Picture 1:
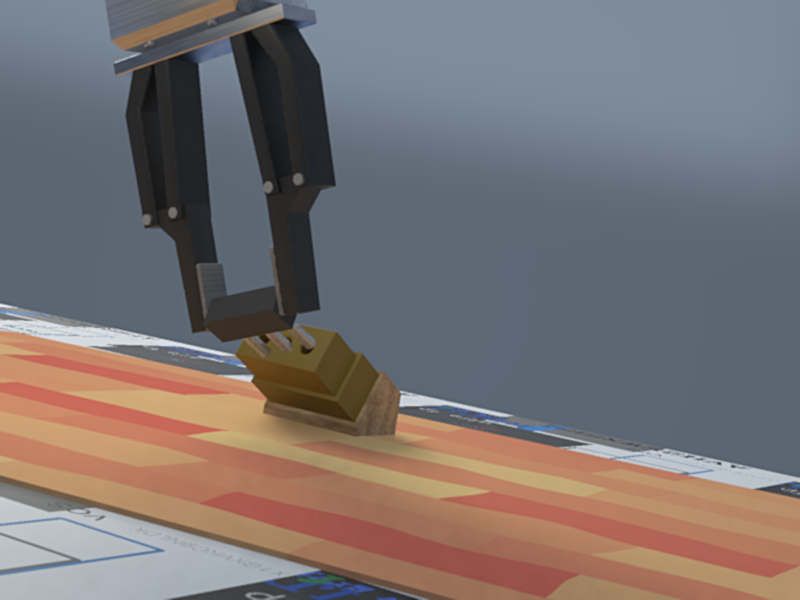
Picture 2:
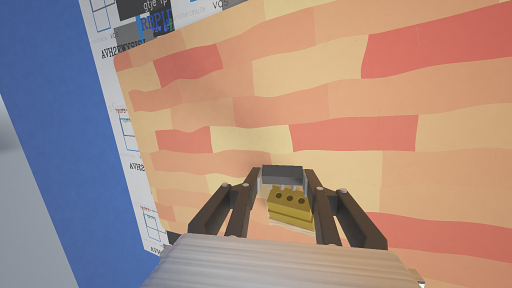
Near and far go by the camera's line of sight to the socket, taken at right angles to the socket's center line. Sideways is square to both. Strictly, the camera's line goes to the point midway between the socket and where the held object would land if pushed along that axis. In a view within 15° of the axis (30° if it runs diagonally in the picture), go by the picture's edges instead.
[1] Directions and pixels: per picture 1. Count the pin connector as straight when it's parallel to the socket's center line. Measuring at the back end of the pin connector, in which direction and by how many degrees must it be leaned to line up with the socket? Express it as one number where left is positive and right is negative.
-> -4.9°
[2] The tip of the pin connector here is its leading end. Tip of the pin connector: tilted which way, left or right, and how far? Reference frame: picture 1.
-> 4.9° to the right
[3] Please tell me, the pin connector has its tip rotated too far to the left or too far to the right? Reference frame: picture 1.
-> Too far to the right.
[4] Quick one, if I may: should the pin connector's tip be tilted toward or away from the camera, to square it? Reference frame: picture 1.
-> Away
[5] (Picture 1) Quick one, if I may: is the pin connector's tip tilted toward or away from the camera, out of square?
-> Toward
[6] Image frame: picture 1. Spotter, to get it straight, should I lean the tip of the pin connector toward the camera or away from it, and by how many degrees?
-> Away from the camera, 7.7°
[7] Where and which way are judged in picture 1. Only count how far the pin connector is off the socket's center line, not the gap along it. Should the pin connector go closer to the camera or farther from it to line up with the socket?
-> Farther
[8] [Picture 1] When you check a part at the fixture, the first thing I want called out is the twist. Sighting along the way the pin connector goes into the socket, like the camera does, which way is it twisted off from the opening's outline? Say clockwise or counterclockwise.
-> counterclockwise
